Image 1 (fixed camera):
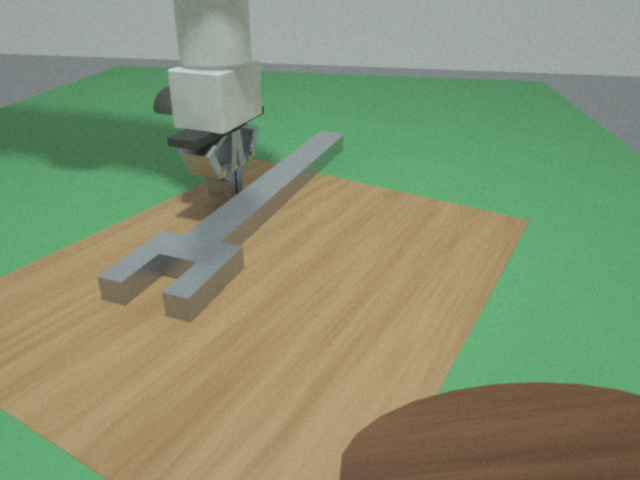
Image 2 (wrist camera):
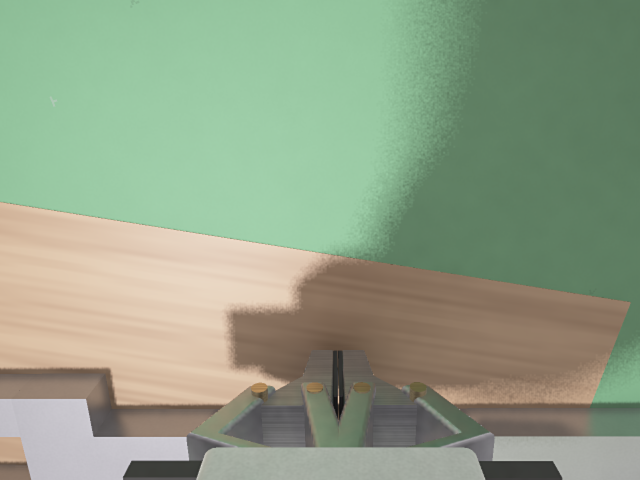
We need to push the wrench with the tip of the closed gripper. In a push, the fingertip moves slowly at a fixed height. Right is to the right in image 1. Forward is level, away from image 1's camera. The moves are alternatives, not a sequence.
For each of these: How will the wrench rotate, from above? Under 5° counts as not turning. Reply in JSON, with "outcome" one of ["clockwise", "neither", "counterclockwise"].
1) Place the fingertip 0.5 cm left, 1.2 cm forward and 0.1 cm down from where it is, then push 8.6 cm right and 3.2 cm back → {"outcome": "clockwise"}
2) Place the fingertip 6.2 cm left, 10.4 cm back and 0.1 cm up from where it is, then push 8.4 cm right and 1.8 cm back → {"outcome": "counterclockwise"}
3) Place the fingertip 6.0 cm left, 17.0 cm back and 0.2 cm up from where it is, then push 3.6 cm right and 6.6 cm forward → {"outcome": "neither"}
